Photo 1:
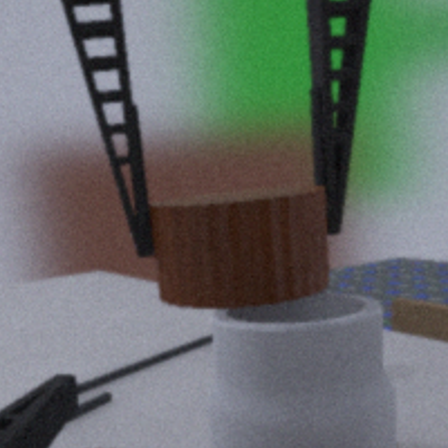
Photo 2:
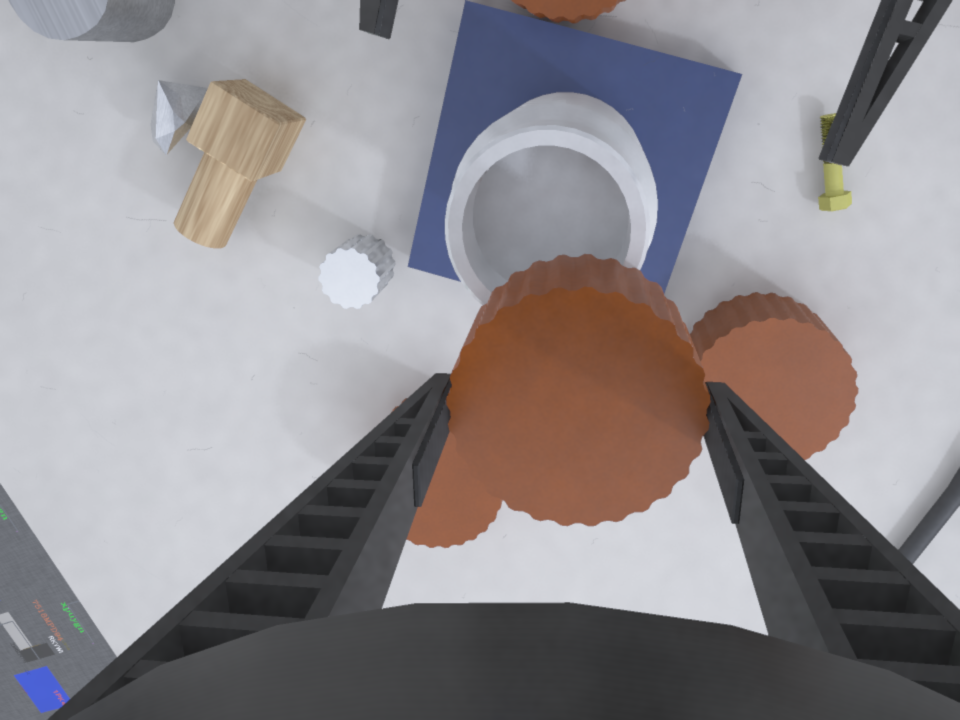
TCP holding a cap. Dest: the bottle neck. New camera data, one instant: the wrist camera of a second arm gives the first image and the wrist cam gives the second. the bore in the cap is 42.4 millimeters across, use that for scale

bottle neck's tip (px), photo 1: (295, 308)
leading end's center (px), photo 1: (243, 290)
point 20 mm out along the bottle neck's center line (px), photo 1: (290, 224)
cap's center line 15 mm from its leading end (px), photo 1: (239, 235)
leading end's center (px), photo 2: (577, 363)
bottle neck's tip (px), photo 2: (545, 232)
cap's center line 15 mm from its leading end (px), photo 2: (576, 390)
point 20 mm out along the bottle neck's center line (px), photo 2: (537, 255)
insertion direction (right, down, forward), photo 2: [0.14, -0.36, 0.92]
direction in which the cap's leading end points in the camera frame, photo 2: [0.13, -0.34, 0.93]
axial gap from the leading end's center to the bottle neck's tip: 1.0 mm
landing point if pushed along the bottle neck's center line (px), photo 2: (577, 362)
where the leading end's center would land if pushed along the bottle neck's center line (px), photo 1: (244, 293)
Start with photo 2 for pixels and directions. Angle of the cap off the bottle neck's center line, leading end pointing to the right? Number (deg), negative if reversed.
-1
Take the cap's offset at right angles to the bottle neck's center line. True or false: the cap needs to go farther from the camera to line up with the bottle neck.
False
